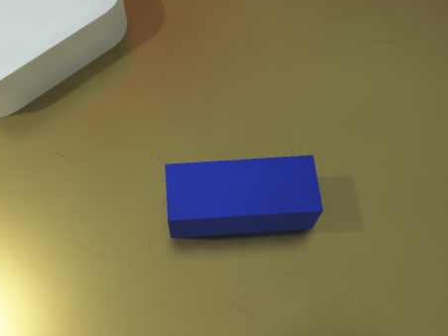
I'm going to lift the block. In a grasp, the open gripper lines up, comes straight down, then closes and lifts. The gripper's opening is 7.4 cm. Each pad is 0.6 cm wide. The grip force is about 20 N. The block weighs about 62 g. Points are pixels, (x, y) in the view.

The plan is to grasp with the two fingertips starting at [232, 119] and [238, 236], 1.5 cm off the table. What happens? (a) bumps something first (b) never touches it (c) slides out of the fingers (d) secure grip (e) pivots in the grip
d
